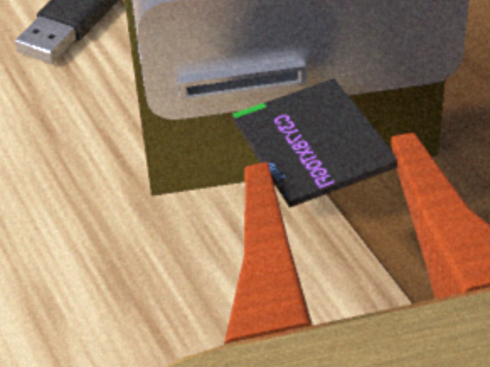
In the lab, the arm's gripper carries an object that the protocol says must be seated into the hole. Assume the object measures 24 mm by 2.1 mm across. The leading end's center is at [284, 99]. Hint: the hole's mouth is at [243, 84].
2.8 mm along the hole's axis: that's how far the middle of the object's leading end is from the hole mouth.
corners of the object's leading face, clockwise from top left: [232, 113], [333, 77], [334, 85], [233, 120]
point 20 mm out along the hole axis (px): [259, 149]
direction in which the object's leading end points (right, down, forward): [-0.40, -0.53, 0.75]
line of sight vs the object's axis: 40°
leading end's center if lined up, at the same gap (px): [245, 93]
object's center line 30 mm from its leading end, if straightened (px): [311, 199]
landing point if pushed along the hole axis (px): [281, 90]
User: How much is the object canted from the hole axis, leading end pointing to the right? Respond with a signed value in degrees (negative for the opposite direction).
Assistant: -13
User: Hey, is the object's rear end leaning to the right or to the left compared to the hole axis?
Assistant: right
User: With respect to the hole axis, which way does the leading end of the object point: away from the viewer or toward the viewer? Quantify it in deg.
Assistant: away, 6°
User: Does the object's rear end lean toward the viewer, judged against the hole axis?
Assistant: yes
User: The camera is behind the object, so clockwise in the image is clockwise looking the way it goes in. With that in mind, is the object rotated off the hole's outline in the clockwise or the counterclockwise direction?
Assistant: It's rotated off in the counterclockwise direction.
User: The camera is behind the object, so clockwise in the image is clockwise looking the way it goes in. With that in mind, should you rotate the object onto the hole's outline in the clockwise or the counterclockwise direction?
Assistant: Rotate it in the clockwise direction.
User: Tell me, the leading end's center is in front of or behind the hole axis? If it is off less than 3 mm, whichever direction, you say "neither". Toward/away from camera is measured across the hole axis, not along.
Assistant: behind
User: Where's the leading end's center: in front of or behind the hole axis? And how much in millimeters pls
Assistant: behind, 4.5 mm
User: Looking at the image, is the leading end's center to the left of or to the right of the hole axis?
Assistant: right
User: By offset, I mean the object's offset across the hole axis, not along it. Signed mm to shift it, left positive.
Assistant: 7.7 mm
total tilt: 14°
